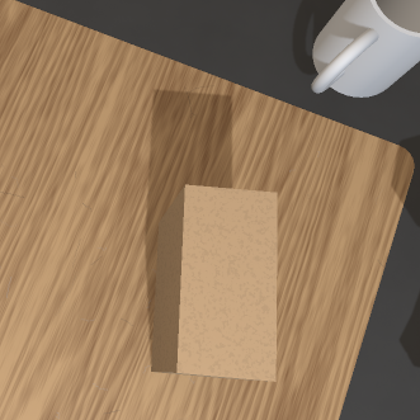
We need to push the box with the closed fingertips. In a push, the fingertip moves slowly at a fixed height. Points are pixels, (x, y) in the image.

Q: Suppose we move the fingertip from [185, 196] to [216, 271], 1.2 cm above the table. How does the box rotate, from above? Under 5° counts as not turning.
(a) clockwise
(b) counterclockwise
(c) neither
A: a
